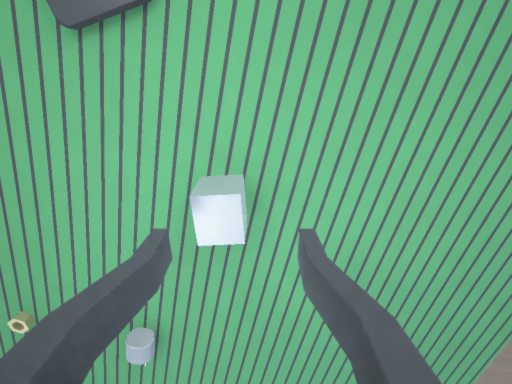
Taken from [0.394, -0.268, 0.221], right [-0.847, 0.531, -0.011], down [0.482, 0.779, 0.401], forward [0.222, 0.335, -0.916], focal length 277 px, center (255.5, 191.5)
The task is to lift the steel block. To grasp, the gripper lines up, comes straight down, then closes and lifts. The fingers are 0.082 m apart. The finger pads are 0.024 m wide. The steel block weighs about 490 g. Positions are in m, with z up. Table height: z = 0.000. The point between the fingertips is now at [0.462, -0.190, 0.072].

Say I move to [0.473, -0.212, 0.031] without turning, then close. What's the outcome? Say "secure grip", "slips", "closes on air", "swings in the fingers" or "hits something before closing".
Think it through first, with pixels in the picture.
Open fingertips: [155, 199] and [263, 199]
Their height above the table: 0.031 m
Way in: clear.
The fingers overlap it by 0.010 m from their tips.
Width at the pads: 0.037 m
Once gripped, the pads press on it head-on.
Weight: about 490 g
Center of mass: [221, 208], 0.014 m horizontally from the middle of where it's gripped
The pads can hold that.
Answer: secure grip
